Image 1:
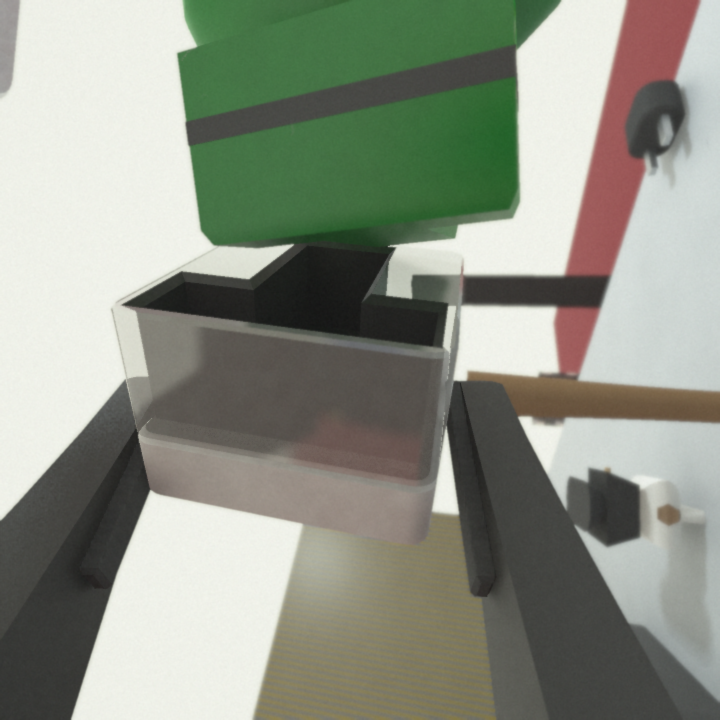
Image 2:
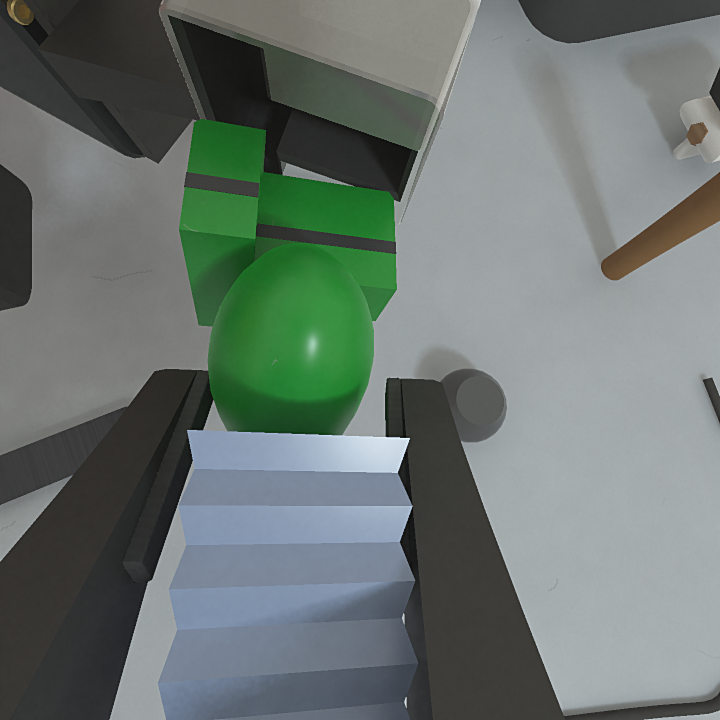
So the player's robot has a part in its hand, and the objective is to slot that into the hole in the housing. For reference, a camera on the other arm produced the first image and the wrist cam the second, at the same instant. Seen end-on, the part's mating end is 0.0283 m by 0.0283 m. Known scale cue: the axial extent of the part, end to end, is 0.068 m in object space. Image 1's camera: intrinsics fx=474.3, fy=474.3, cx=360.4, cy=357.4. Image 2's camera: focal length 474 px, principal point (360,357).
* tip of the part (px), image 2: (297,201)

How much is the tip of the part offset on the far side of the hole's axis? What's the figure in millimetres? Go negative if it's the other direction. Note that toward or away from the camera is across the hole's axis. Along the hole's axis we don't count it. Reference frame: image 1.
-1.7

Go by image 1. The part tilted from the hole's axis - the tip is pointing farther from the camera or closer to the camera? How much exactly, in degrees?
19.0° closer

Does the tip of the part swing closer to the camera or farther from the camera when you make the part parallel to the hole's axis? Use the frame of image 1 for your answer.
farther

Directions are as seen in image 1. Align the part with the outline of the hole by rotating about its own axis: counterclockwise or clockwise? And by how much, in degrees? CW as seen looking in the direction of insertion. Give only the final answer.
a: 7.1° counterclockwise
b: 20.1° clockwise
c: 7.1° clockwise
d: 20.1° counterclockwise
a

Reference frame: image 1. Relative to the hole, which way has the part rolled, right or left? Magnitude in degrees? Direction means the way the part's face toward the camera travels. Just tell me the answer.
7.1° left
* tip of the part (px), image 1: (388,237)
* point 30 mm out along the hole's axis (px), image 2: (233,339)
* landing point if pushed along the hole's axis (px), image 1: (385,281)
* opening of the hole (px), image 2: (306,143)

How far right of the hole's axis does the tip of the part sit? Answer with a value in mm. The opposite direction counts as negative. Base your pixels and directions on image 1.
7.7
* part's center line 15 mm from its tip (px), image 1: (378,93)
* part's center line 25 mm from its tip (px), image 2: (289,350)
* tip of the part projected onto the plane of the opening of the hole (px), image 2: (307,172)

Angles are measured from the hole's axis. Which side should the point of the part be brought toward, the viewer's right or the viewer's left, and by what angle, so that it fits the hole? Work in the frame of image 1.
The viewer's left, 7.2°

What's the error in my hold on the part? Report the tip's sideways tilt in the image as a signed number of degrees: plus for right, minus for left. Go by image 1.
7.2°
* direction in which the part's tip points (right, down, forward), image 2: [0.00, -0.95, 0.33]
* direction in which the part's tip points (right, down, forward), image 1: [0.08, 0.98, 0.16]
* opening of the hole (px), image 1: (320,274)

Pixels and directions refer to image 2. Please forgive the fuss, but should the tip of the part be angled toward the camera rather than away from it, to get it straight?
Yes

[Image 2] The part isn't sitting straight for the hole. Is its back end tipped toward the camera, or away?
Toward
